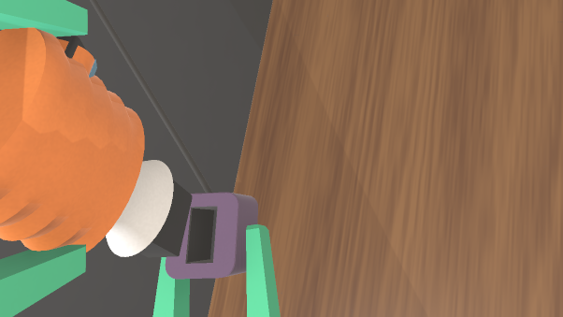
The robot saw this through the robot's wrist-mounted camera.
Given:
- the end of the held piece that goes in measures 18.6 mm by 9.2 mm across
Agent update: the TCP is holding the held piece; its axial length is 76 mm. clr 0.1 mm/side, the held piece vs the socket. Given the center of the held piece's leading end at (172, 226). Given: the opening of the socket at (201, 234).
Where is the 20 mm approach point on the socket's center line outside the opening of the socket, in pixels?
(173, 235)
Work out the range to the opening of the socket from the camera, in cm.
20.1 cm
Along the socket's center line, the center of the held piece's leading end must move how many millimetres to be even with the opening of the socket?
29.7 mm
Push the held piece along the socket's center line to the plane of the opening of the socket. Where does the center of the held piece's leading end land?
(213, 226)
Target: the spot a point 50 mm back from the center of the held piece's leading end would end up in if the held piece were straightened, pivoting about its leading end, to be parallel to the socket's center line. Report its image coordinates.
(50, 225)
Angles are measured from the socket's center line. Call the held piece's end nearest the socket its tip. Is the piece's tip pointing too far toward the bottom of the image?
Yes
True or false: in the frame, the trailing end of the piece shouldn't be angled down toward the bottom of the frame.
False
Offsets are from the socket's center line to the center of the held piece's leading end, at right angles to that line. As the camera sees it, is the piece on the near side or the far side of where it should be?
the near side
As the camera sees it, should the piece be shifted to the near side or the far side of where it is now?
the far side
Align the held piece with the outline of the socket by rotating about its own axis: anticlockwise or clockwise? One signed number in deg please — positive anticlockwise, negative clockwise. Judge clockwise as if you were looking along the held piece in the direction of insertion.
0
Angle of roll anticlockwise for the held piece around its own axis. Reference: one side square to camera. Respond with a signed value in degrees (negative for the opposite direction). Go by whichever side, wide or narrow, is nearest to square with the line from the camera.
29
